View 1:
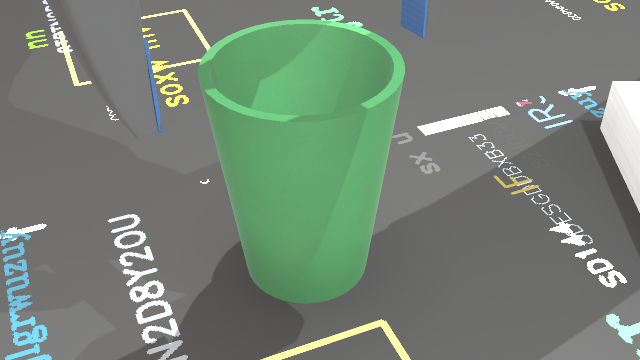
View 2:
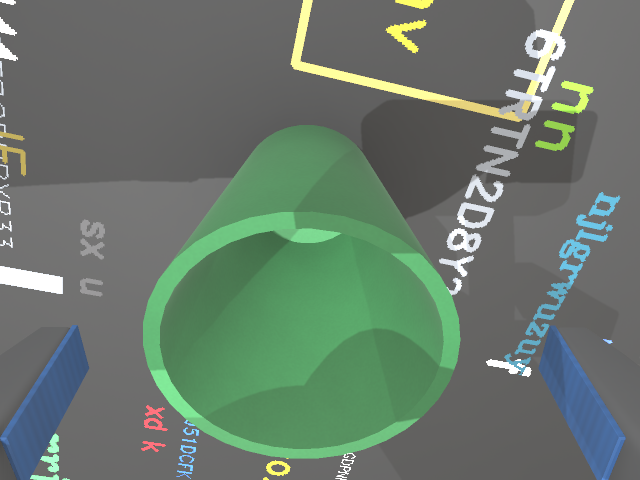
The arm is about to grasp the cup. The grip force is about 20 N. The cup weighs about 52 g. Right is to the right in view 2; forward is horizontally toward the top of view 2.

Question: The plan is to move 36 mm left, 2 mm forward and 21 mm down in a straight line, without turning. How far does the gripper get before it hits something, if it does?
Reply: About 24 mm
